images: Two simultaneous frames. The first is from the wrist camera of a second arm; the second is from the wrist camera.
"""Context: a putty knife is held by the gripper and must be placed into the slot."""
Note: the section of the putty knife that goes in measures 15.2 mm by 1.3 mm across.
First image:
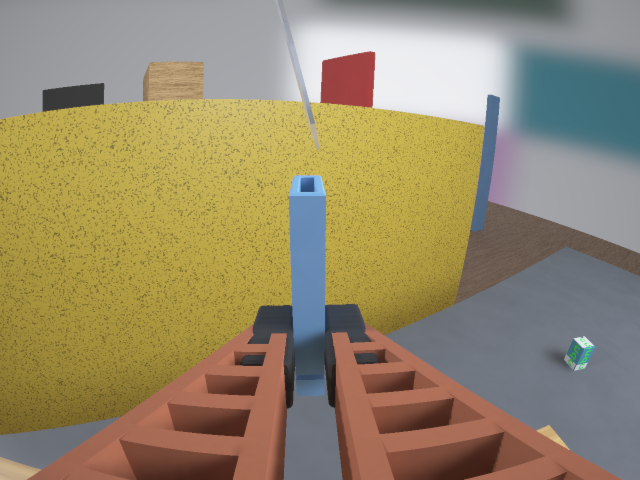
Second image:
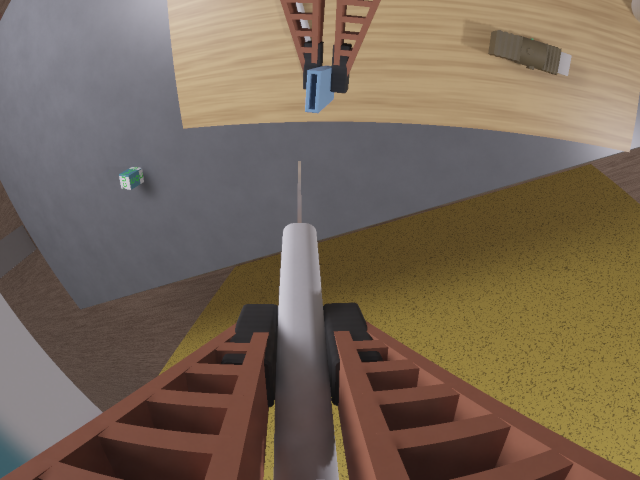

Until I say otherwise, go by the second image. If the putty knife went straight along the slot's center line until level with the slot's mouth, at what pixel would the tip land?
[301, 167]
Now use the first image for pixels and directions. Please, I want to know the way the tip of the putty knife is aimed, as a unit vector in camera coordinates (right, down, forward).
[0.24, 0.91, 0.33]
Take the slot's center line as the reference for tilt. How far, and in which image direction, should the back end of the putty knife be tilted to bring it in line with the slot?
14° to the right
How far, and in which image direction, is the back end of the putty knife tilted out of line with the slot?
14° to the left
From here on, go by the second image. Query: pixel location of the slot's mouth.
[312, 91]
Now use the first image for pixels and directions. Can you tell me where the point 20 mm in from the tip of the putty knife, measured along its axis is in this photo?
[301, 87]
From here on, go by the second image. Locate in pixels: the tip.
[299, 170]
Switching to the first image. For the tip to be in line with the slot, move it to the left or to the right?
left
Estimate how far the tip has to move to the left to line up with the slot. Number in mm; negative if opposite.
2.6
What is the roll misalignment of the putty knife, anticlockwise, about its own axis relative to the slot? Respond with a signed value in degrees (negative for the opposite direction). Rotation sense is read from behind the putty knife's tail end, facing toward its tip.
2
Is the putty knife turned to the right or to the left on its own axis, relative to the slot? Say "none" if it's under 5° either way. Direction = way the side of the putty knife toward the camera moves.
none
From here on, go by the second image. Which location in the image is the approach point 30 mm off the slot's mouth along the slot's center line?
[296, 101]
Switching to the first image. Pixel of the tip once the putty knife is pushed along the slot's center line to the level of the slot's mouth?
[317, 160]
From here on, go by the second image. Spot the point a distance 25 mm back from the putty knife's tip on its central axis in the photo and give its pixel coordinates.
[299, 191]
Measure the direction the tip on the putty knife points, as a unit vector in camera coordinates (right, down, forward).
[-0.06, -0.55, 0.84]
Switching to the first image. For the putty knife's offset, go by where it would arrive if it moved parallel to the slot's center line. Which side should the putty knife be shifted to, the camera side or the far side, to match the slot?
The camera side, 38.6 mm.
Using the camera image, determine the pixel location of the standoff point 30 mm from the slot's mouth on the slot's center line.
[307, 34]
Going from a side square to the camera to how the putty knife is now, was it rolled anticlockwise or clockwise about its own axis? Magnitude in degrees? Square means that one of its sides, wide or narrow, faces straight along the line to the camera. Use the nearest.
3° anticlockwise
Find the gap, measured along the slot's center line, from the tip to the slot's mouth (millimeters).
3.8
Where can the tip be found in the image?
[317, 149]
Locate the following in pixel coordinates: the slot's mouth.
[307, 183]
